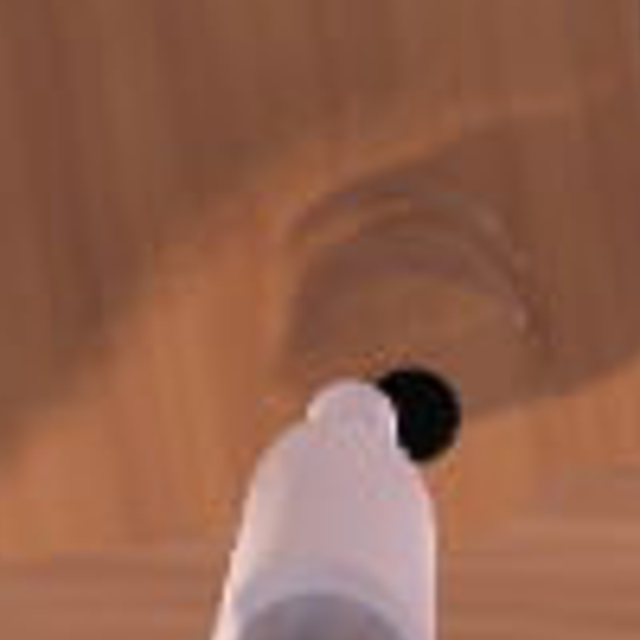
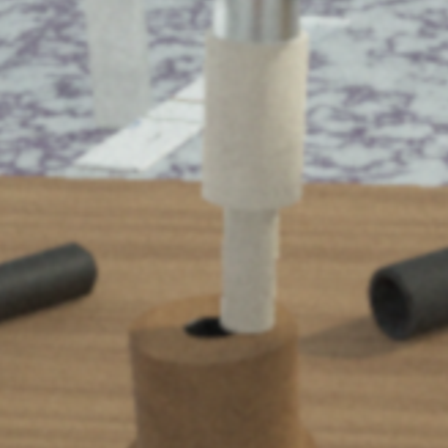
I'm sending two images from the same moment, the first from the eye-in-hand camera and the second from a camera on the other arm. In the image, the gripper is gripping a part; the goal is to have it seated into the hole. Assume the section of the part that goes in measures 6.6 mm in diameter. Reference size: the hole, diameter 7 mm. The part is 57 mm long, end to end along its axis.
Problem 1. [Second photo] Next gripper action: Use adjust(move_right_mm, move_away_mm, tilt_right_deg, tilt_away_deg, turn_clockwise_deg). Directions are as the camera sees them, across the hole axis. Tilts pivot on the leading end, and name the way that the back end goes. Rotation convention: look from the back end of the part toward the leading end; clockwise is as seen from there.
adjust(-4.4, 0.7, -5, -3, 0)
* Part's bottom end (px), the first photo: (351, 422)
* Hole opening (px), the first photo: (411, 416)
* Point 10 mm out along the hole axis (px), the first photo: (419, 462)
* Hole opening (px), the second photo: (212, 327)
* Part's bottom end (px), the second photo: (247, 324)
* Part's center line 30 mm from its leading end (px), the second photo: (254, 85)
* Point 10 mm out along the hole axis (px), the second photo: (207, 252)
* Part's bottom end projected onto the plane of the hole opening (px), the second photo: (247, 327)
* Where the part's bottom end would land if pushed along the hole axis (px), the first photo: (351, 420)
